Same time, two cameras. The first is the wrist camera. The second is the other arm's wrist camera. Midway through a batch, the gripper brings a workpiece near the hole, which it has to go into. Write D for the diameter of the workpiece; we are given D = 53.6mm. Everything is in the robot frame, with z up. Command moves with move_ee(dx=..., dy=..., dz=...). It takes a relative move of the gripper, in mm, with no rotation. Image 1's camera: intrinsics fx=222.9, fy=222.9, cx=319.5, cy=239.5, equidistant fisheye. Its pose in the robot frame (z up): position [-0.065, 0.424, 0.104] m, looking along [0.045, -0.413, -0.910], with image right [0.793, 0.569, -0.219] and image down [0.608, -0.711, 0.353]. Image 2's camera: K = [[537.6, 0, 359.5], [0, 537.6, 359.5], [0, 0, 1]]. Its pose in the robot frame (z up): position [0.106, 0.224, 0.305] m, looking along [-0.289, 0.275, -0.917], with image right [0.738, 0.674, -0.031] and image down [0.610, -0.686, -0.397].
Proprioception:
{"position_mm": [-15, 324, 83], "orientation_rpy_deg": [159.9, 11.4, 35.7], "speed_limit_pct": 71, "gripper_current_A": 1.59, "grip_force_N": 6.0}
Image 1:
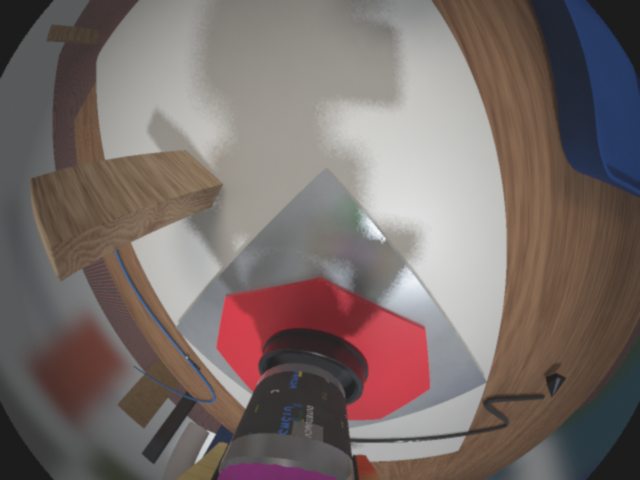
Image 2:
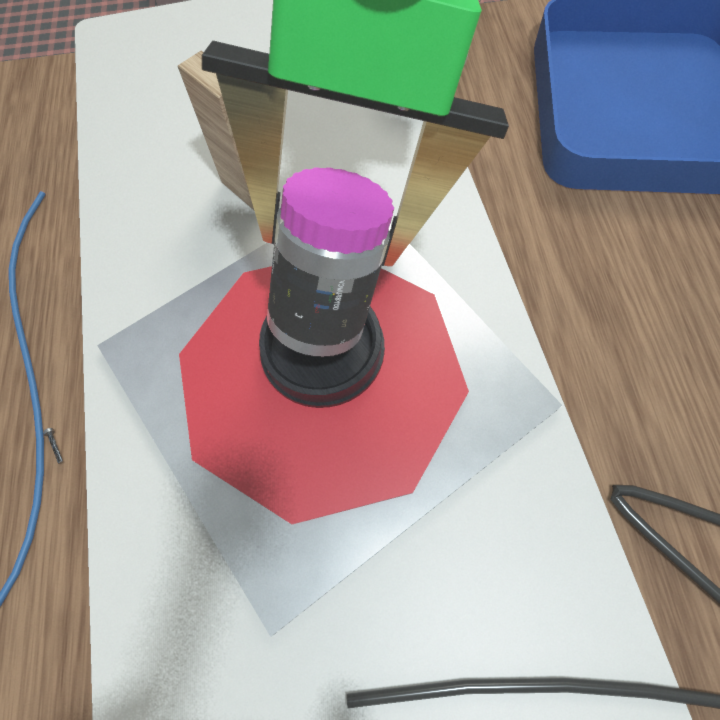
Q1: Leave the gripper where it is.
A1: move_ee(dx=0, dy=0, dz=0)
